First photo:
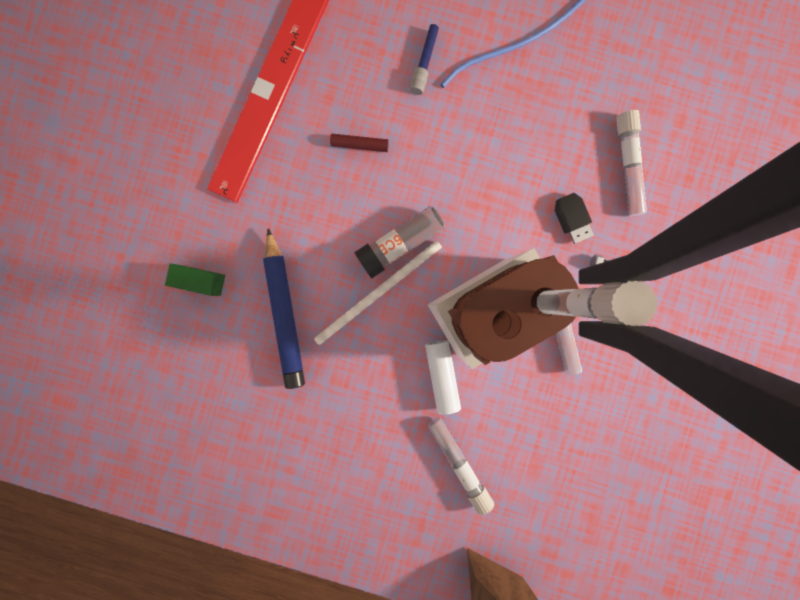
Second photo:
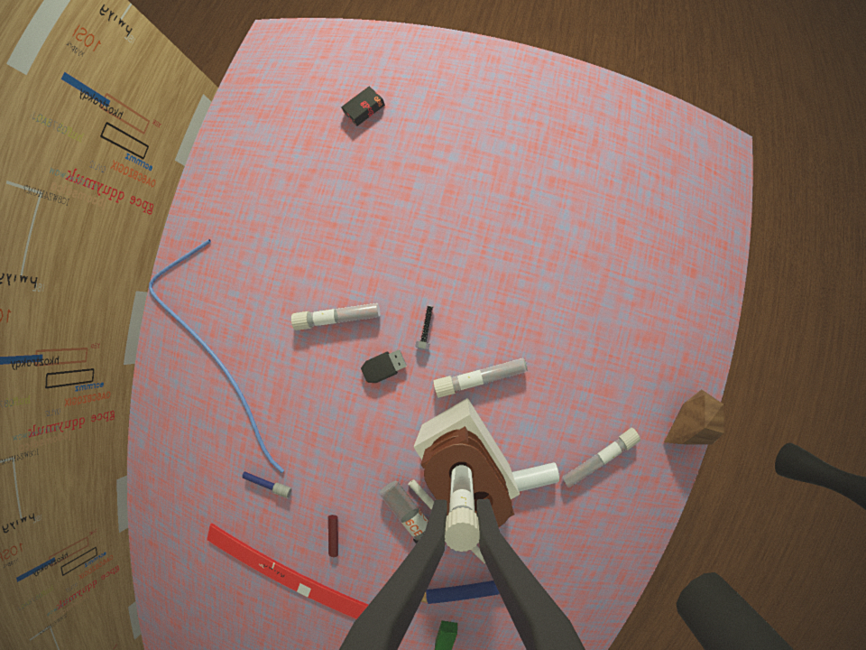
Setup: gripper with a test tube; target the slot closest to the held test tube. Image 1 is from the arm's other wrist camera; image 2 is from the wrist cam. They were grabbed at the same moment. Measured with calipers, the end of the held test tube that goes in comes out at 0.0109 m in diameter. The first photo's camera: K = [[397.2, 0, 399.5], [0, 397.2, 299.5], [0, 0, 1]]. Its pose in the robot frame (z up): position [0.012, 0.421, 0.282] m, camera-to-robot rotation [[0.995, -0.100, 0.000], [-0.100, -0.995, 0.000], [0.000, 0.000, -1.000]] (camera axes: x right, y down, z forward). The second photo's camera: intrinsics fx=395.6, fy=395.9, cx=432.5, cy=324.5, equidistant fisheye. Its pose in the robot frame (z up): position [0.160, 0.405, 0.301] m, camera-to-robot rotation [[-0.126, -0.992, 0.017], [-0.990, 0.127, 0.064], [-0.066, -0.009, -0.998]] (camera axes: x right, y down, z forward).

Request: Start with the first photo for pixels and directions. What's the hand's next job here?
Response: It's lined up and straight, so push it straight in.
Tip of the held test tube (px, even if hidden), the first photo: [547, 302]
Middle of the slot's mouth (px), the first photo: [545, 302]
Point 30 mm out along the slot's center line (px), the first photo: [572, 302]
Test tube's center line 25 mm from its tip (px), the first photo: [570, 302]
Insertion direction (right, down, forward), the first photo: [0.00, 0.00, 1.00]
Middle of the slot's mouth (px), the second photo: [461, 473]
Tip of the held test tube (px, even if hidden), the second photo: [461, 473]
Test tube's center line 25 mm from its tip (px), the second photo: [461, 492]
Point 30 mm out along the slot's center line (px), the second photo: [461, 495]
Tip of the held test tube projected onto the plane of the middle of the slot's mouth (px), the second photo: [461, 472]
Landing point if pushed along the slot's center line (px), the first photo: [546, 302]
